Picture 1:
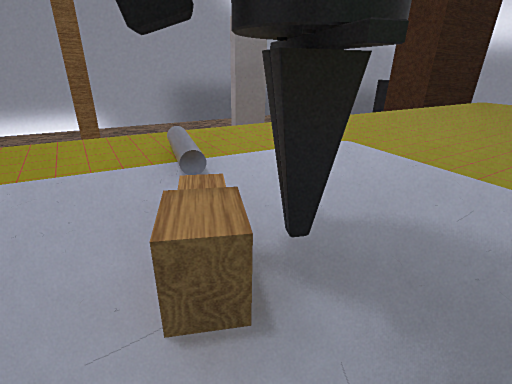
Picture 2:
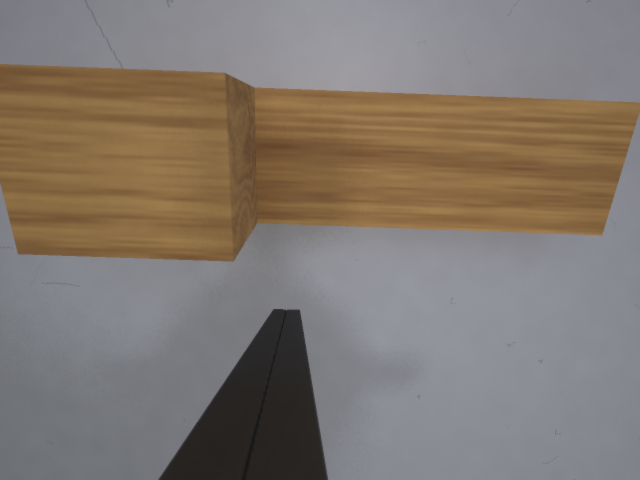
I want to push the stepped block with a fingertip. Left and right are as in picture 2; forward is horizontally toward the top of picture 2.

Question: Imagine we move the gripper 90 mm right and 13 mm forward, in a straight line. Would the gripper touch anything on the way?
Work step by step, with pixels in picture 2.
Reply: Path of the gripper's tip: (287, 322) to (581, 286)
Height above the table: 9 mm to 9 mm
Nothing is in the way.
Answer: No
